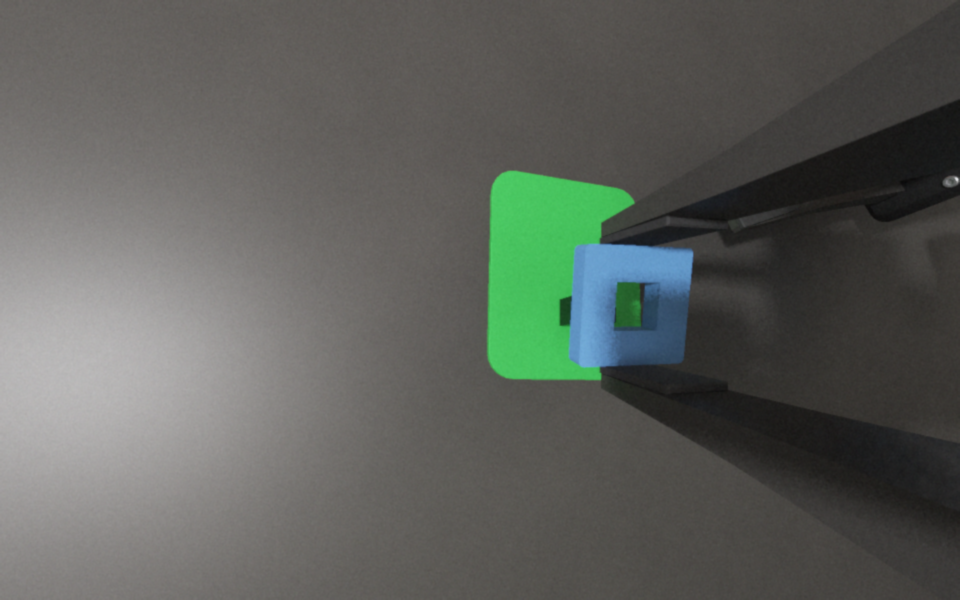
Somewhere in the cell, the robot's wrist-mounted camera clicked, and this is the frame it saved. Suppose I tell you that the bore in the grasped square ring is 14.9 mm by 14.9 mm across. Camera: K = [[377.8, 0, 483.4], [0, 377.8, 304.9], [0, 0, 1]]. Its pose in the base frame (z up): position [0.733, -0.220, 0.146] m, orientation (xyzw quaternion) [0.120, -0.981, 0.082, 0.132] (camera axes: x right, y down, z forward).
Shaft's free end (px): (604, 306)
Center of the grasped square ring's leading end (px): (623, 304)
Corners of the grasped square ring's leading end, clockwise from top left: (574, 244), (676, 248), (667, 357), (568, 361)
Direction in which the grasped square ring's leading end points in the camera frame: [-0.23, -0.12, 0.97]
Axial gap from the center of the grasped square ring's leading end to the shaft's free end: 14 mm
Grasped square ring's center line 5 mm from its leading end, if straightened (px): (633, 301)
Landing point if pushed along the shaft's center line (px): (598, 309)
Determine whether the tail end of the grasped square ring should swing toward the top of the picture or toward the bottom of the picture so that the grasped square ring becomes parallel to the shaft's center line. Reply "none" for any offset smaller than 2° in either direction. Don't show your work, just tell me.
Up
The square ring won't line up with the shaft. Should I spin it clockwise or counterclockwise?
Spin it 4° clockwise.
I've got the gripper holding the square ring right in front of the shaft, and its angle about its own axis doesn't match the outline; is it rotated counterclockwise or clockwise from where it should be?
It's rotated 4° counterclockwise from where it should be.
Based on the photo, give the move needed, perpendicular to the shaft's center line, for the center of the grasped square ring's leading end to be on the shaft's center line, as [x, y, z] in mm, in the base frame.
[-2.1, -1.7, 0.0]
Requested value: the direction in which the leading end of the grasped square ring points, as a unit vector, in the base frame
[0.01, -0.25, -0.97]
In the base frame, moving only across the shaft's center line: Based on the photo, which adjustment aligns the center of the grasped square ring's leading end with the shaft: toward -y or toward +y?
-y
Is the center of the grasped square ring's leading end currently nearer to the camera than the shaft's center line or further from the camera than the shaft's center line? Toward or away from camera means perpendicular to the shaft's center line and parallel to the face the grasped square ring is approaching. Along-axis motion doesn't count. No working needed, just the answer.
Nearer
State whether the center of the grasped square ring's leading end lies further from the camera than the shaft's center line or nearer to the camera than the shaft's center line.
Nearer
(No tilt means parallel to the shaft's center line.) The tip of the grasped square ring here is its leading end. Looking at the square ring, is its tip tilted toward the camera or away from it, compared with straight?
away
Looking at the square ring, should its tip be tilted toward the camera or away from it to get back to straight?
toward
